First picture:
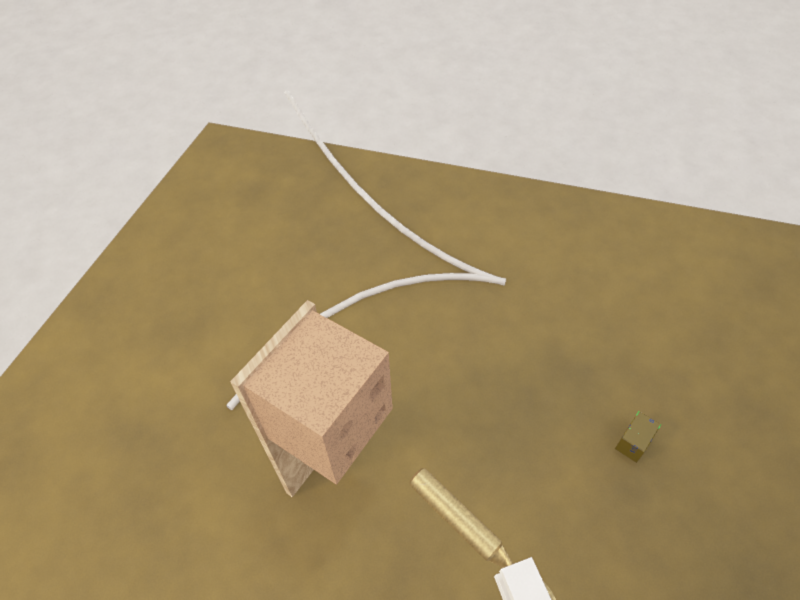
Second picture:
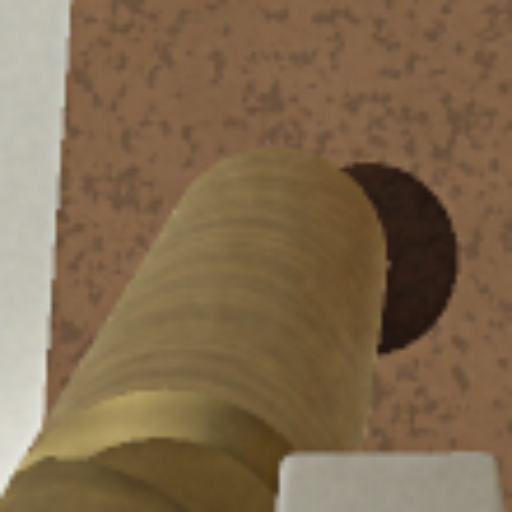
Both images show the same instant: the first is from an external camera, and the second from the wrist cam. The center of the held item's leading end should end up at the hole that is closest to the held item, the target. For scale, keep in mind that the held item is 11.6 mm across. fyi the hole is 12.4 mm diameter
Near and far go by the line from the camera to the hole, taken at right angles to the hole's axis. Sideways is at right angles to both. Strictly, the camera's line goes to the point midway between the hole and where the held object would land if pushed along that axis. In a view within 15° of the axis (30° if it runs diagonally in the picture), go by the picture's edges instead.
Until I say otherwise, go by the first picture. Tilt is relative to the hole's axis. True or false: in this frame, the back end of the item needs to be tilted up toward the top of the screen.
True
